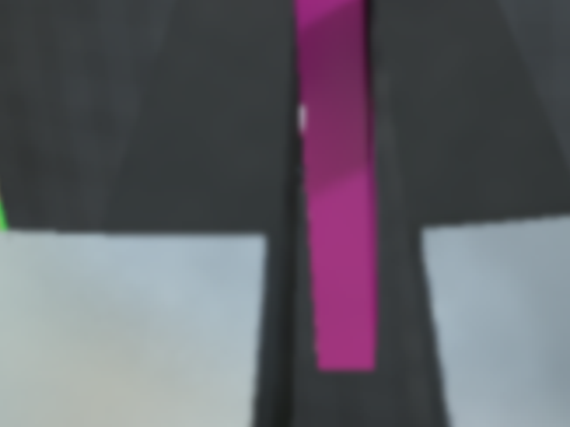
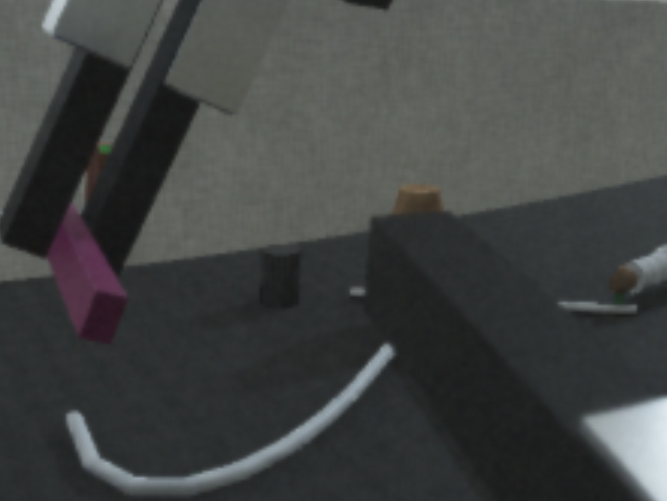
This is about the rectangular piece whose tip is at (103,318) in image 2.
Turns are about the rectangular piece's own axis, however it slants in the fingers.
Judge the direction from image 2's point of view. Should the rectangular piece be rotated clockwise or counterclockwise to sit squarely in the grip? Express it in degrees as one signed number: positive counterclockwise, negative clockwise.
-5.7
